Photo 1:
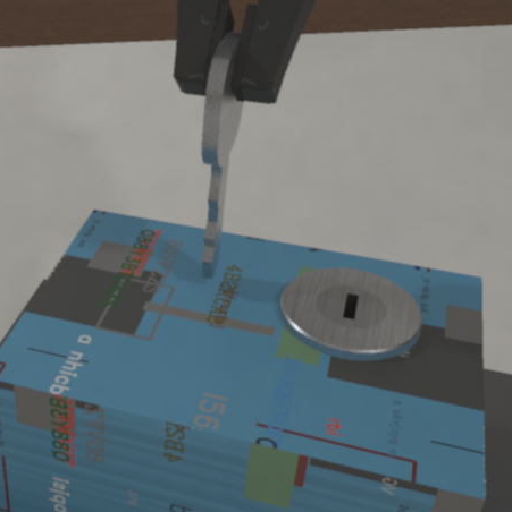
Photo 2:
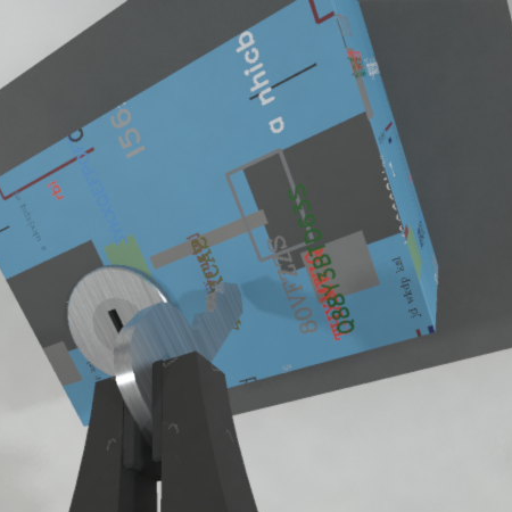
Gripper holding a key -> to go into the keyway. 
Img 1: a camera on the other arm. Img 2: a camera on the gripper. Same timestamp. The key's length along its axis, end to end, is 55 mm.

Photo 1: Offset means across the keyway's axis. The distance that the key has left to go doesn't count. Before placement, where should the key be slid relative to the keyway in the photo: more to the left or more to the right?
It should be slid more to the right.
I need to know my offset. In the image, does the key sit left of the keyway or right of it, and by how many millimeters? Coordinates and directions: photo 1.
Left of it, 32 mm
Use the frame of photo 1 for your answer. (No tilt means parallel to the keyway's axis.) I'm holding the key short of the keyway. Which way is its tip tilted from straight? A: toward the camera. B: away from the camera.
A
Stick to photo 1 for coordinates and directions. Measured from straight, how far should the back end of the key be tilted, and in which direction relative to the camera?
3°, toward the camera
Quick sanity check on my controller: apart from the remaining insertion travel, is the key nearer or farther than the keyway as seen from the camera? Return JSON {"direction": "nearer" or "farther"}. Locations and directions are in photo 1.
{"direction": "farther"}
